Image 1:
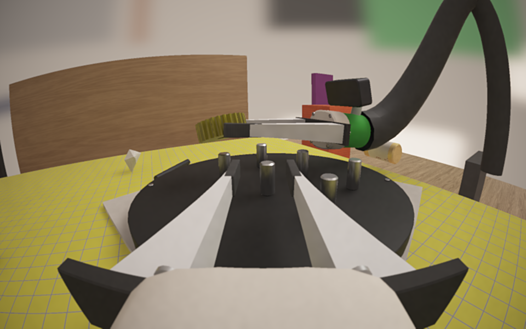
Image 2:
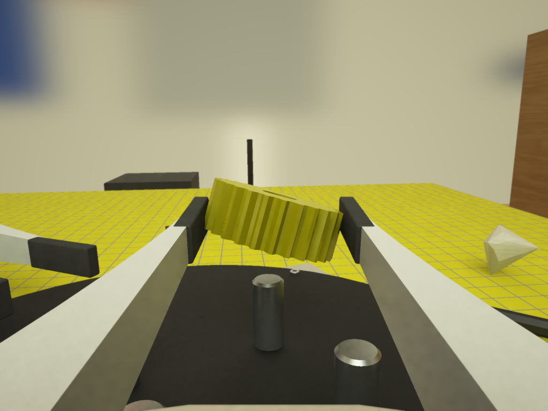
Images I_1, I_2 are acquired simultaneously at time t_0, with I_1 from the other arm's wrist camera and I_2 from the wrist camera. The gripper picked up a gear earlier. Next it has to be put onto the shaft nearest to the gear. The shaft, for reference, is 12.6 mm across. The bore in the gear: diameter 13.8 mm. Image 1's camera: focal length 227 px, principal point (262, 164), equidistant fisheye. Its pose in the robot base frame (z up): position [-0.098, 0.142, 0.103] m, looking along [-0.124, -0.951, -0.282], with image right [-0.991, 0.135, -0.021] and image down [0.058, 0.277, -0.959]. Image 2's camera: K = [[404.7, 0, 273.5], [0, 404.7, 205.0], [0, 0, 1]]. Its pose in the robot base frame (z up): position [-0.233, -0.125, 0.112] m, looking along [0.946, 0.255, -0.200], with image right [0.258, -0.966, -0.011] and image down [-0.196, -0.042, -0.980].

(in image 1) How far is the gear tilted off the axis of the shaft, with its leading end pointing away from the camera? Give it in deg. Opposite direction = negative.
-14
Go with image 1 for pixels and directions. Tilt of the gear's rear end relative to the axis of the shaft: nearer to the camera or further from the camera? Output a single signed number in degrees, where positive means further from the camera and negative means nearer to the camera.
14
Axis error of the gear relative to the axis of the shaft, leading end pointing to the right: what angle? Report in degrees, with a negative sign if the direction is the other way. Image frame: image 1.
10
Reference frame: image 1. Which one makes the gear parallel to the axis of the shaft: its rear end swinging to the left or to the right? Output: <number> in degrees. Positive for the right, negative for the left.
10
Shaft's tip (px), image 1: (223, 153)
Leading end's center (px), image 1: (223, 137)
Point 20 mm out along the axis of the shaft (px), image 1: (222, 133)
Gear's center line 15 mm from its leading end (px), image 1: (220, 122)
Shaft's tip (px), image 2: (268, 278)
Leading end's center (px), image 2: (267, 240)
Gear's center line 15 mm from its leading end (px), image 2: (277, 202)
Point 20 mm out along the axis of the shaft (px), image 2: (267, 229)
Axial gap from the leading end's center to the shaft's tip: 16 mm
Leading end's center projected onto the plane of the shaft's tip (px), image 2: (268, 279)
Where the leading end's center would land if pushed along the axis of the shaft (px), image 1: (224, 153)
